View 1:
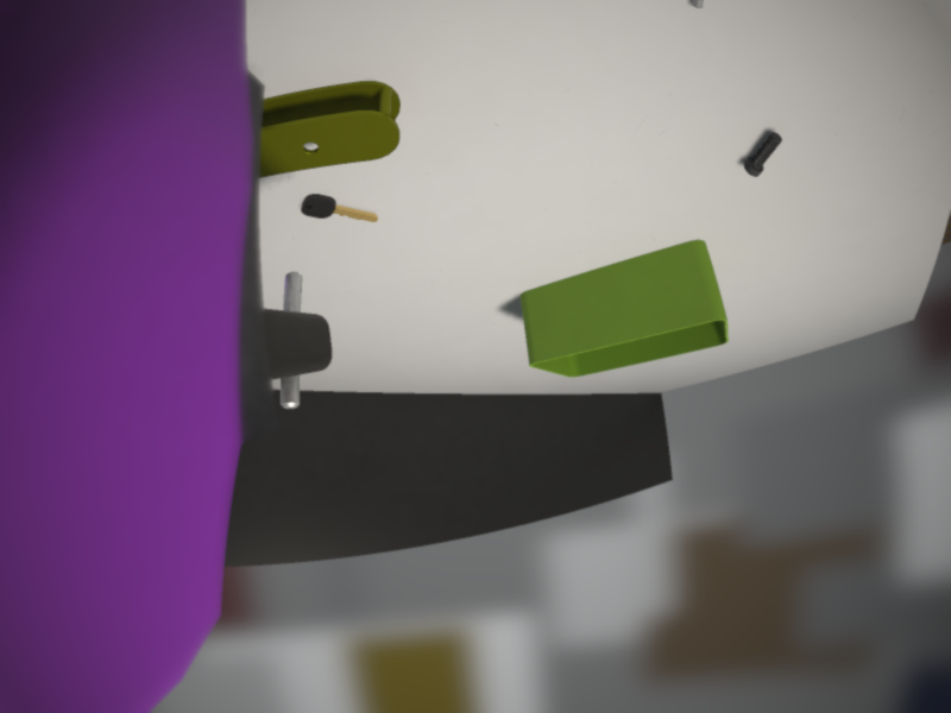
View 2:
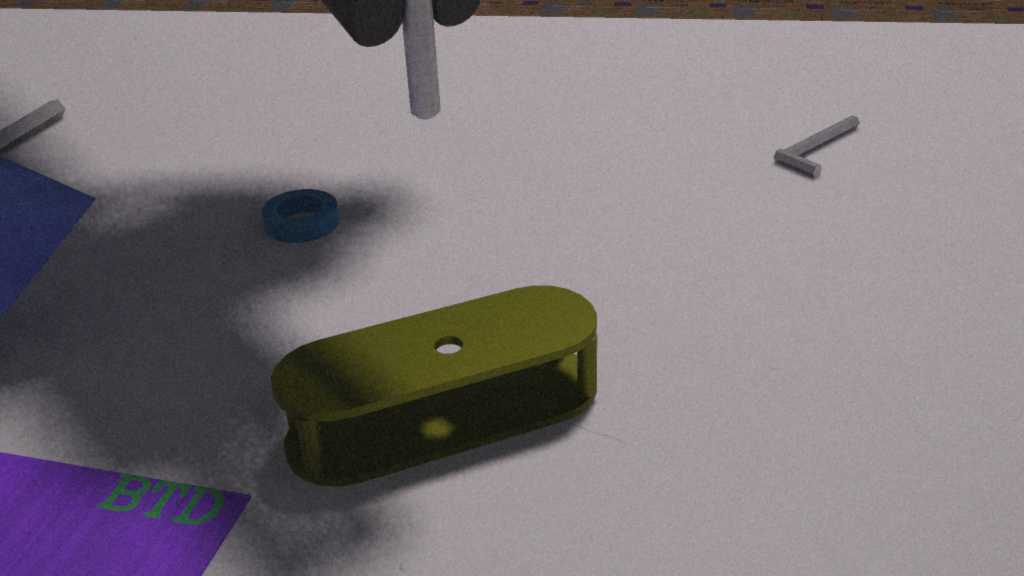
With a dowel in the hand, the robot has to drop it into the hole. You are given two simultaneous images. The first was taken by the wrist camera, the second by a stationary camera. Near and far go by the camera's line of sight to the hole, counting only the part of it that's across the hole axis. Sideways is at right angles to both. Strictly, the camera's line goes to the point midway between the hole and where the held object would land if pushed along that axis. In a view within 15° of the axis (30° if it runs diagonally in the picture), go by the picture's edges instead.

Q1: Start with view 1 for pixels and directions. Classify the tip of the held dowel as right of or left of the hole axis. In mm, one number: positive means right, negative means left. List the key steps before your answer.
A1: Tip at (294, 274), hole at (310, 148)
Gap along the axis ≈ 60.5 mm
Pushed straight in, it lands at (309, 148)
Its miss has a component of 1.3 px left
Scale that way ≈ 2.29 px/mm
Offset = 1.3 / 2.29 = 0.6 mm
So: -0.6
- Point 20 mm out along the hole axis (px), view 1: (305, 184)
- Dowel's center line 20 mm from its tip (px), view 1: (291, 327)
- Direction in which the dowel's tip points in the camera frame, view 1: [-0.09, -0.97, 0.24]
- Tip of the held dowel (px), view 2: (426, 115)
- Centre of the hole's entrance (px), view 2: (448, 344)
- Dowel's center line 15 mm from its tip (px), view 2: (420, 47)
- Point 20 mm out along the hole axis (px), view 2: (442, 275)
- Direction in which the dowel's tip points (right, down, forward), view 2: [0.04, 0.83, 0.56]
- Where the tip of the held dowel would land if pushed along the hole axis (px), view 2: (446, 344)
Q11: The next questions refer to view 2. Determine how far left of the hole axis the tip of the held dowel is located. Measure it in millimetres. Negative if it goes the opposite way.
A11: 0.6
